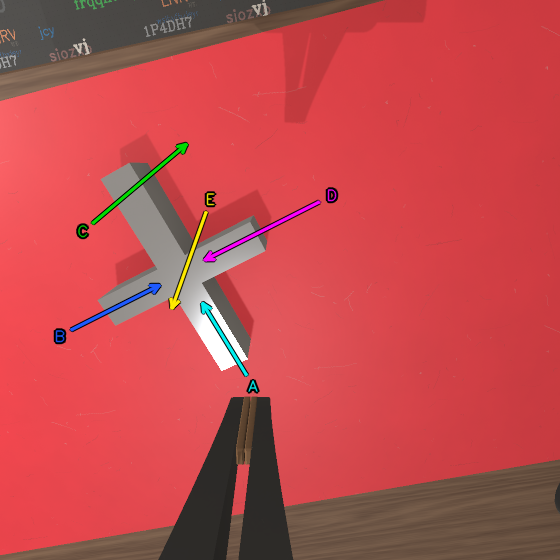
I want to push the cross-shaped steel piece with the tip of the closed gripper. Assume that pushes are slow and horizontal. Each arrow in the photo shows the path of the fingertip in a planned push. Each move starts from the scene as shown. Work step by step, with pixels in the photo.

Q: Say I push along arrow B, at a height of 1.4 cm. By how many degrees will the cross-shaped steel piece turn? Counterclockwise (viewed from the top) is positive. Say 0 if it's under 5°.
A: Center of mass: [185, 269]
Path: [71, 329] to [159, 285]
Looking along the push, its line passes 0.2 cm right of the center of mass.
That leaves almost no lever to turn it.
Answer: 0

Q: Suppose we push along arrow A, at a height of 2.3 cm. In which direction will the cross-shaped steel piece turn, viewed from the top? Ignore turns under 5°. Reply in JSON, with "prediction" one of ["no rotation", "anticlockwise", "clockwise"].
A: Center of mass: [185, 269]
Path: [246, 374] to [202, 303]
The line of the push goes through the center of mass.
That leaves almost no lever to turn it.
Answer: {"prediction": "no rotation"}

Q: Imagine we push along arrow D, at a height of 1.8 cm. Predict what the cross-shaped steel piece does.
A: Center of mass: [185, 269]
Path: [318, 202] to [205, 259]
The line of the push goes through the center of mass.
That leaves almost no lever to turn it.
Answer: It slides along with almost no turn.
